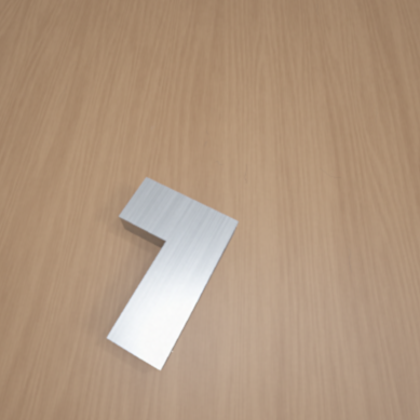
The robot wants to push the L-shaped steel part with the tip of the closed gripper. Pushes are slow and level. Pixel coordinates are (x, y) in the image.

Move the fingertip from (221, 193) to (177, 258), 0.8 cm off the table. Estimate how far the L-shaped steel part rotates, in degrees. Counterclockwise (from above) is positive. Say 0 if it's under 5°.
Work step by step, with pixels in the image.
In the image, it goes mostly down.
The center of mass is at (172, 261).
The push's line passes through the center of mass.
Pushing down, through the center of mass, slides it with almost no turn.
Answer: 0
